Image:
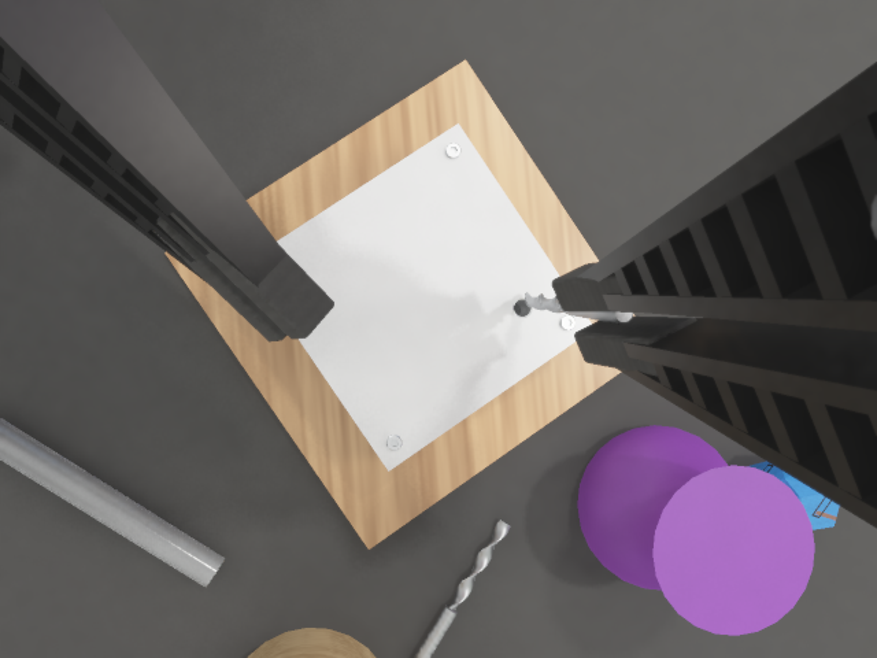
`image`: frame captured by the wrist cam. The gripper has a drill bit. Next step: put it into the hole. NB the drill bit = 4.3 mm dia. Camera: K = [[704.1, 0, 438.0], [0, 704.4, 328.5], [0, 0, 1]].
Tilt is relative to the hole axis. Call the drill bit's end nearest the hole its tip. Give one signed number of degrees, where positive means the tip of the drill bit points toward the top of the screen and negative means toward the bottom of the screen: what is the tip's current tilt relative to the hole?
6
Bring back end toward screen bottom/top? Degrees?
Toward screen top, 6°
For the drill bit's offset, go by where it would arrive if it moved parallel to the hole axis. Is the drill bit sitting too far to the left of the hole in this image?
No
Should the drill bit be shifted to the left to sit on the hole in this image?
Yes
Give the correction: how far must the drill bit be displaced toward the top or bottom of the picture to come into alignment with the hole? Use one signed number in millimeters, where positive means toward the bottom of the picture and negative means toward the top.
+2.0 mm
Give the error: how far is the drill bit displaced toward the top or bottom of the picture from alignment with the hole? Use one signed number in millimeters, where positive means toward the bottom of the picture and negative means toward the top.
-2.0 mm
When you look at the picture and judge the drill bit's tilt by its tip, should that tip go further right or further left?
The tip should go further right.
